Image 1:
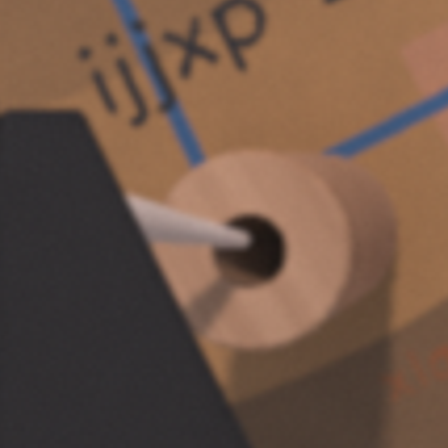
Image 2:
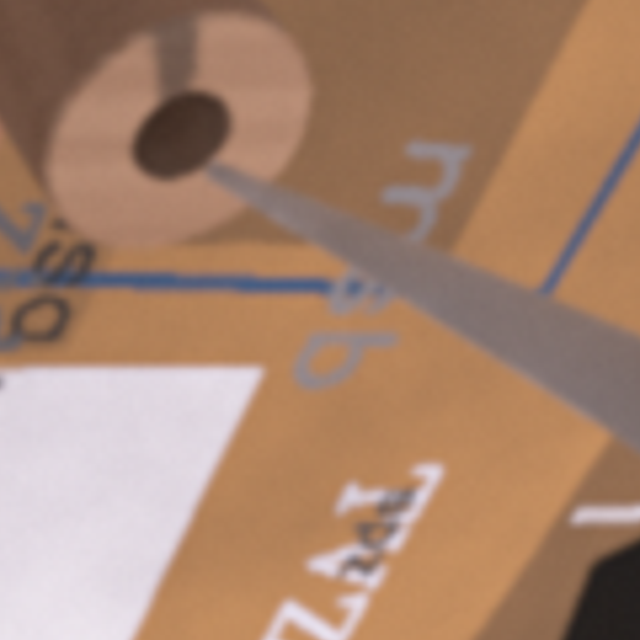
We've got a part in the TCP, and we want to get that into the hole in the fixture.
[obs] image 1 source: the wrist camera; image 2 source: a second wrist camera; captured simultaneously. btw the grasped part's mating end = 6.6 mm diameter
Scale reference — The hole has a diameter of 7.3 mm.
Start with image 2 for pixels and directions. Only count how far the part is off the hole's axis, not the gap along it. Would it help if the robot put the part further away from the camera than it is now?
No
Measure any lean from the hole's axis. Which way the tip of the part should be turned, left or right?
It should be turned to the right.
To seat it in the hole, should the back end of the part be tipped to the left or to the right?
left
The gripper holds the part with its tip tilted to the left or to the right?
The tip is tilted to the left.
